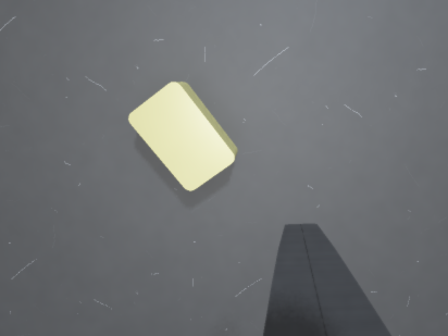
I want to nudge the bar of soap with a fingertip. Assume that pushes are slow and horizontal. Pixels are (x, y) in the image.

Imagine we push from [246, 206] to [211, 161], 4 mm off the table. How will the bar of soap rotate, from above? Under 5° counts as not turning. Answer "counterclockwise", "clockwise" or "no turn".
no turn
